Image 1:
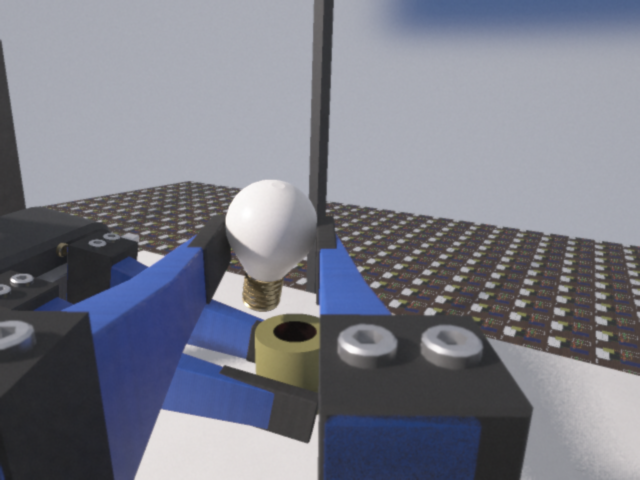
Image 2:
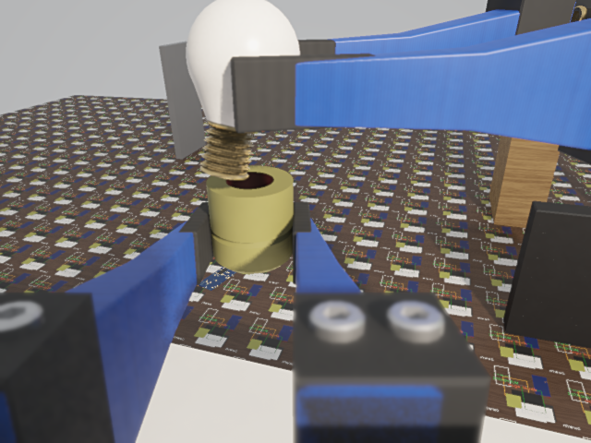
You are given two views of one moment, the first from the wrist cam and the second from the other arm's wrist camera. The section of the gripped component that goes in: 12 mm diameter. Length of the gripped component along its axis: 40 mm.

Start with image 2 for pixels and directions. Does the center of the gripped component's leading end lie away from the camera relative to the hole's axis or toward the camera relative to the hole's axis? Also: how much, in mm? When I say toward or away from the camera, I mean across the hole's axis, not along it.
toward, 11 mm
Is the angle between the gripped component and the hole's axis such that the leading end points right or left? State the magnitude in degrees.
left, 14°
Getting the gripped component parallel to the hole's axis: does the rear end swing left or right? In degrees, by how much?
left, 14°
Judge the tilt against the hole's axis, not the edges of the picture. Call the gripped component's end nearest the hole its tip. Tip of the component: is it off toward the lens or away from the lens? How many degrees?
Toward the lens, 10°
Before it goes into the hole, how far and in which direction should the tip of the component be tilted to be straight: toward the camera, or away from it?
10° away from the camera
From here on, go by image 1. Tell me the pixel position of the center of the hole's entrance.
[295, 331]
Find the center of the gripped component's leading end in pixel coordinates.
[260, 300]
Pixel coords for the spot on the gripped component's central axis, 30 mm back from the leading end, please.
[273, 216]
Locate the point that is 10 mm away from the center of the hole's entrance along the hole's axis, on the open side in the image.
[295, 300]
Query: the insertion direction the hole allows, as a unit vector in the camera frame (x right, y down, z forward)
[-0.03, 0.95, 0.31]
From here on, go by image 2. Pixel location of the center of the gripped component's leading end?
[224, 173]
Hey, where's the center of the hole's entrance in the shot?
[250, 180]
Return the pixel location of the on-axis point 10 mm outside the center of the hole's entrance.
[248, 144]
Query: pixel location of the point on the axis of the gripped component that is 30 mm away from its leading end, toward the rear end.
[246, 43]
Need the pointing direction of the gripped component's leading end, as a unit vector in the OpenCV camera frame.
[-0.21, 0.94, 0.26]
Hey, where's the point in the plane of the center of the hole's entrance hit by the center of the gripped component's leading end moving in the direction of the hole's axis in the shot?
[226, 198]
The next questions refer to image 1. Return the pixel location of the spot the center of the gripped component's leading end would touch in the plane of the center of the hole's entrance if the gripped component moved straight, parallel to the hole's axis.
[261, 319]
